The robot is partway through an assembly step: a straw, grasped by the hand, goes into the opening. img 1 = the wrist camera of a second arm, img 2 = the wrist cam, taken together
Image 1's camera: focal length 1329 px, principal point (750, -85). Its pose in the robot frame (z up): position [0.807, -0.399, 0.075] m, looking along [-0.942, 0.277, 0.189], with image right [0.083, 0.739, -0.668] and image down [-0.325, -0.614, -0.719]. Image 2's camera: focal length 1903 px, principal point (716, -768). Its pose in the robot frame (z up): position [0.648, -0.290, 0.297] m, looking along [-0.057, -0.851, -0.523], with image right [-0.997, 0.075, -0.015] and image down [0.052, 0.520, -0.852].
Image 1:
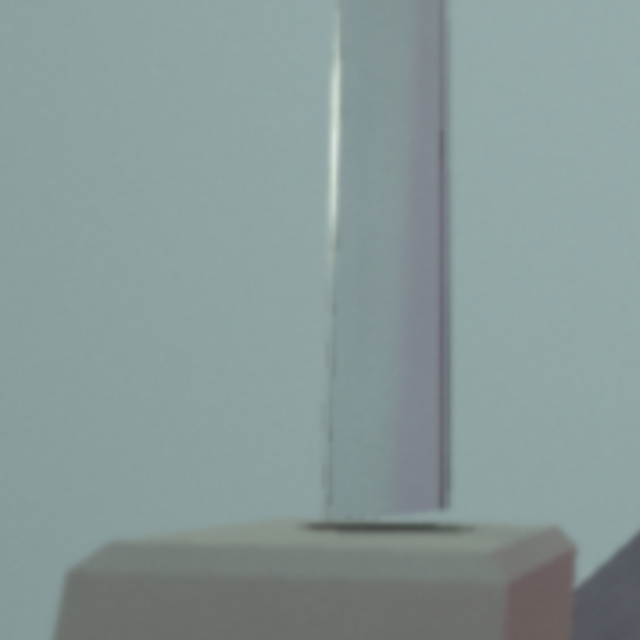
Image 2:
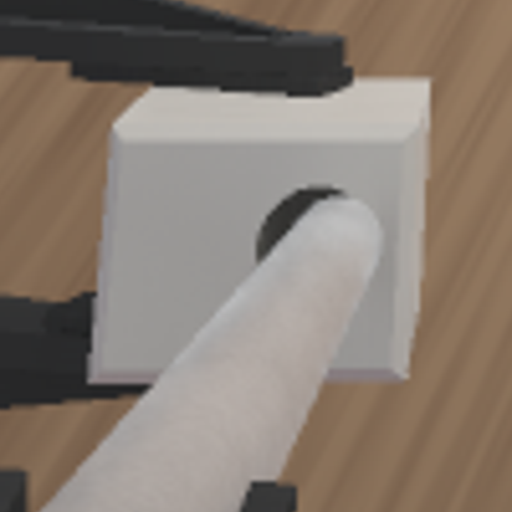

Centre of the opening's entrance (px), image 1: (387, 527)
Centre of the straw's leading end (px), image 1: (385, 515)
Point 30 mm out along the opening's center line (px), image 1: (430, 158)
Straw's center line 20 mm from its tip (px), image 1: (389, 268)
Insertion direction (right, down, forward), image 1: [-0.02, 0.93, -0.38]
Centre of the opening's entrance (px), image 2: (315, 251)
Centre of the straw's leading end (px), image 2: (336, 245)
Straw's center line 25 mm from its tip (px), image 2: (317, 275)
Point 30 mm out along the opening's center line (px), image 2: (284, 327)
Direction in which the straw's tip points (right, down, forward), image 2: [-0.10, 0.37, 0.92]
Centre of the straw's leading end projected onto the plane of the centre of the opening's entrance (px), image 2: (337, 243)
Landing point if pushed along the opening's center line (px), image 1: (384, 525)
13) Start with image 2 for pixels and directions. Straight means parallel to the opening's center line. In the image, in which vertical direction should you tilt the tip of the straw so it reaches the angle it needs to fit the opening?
Up
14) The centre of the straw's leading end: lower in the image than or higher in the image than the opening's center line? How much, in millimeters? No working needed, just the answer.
0.8 mm higher
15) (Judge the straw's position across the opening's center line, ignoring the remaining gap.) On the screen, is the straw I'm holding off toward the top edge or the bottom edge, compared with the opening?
top
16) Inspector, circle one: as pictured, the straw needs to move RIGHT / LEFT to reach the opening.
Left
